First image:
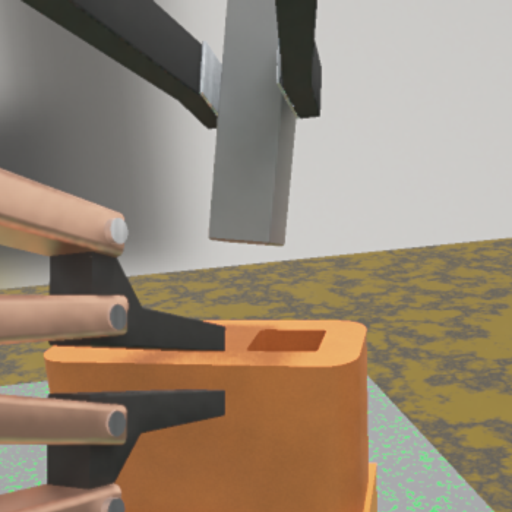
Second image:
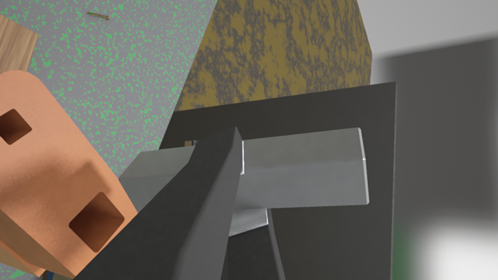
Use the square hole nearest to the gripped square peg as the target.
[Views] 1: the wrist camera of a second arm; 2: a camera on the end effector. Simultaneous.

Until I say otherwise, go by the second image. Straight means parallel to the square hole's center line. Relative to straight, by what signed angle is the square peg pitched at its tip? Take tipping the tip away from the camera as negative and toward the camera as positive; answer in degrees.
+13°
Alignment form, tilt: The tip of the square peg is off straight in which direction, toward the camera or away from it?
The tip is off straight by 13° toward the camera.
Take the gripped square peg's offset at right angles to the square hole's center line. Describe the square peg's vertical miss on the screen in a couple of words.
Too far up
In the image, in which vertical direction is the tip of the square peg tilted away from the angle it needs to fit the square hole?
Down
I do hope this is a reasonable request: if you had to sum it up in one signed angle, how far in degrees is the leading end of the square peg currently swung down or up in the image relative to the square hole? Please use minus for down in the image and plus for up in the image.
-7°
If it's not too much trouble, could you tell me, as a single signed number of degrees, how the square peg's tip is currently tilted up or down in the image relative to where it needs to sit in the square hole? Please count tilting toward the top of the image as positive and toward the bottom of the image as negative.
-7°
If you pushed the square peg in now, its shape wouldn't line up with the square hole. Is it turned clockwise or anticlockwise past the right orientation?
It's turned clockwise past it.
